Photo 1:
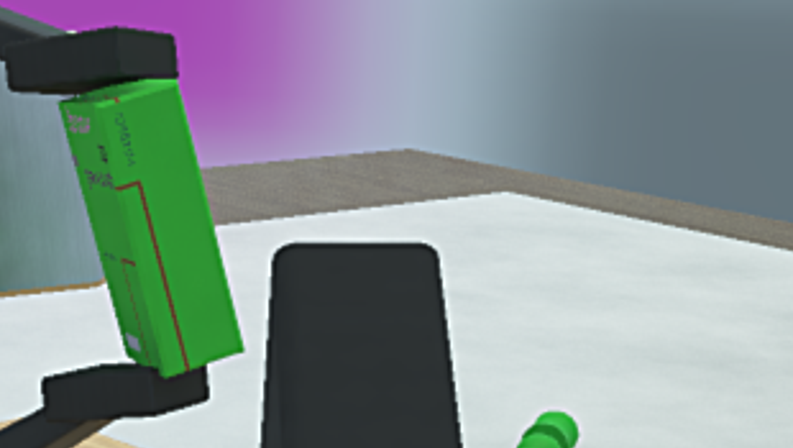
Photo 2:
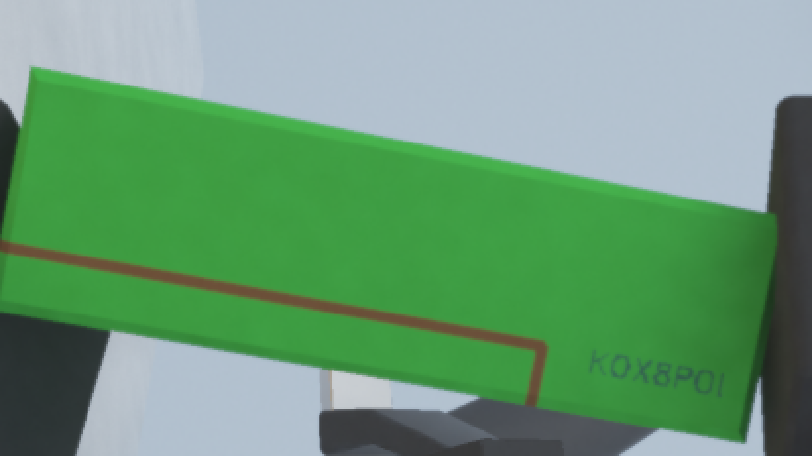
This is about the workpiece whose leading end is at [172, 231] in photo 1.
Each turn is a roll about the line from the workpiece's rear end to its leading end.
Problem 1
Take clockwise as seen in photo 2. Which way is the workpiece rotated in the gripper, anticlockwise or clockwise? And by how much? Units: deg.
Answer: Clockwise, 11.2 degrees
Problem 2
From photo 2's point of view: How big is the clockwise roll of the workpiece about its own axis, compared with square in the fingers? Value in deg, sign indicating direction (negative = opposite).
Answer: 11.2
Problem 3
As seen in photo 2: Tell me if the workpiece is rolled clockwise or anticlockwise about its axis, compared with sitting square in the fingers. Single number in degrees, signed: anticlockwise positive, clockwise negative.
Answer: -11.2
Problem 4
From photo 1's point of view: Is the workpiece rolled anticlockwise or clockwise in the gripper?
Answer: Anticlockwise
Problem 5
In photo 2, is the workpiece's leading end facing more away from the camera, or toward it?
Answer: Away
